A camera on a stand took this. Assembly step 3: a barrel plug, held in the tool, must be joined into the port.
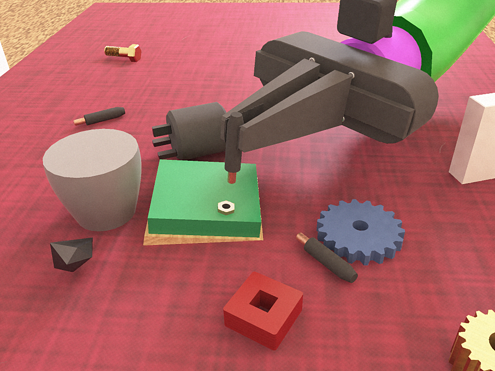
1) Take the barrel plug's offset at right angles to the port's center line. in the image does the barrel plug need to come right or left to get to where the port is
left
